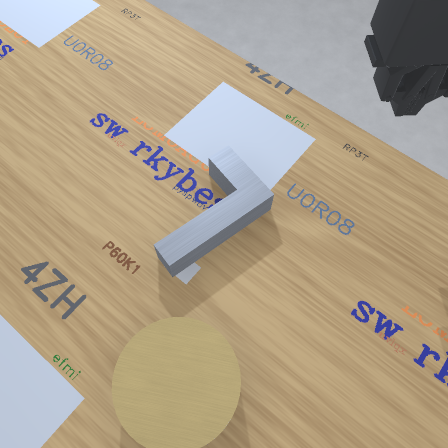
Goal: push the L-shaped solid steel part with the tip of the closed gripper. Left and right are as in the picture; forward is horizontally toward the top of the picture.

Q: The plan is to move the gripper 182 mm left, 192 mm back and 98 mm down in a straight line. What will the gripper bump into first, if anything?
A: The can
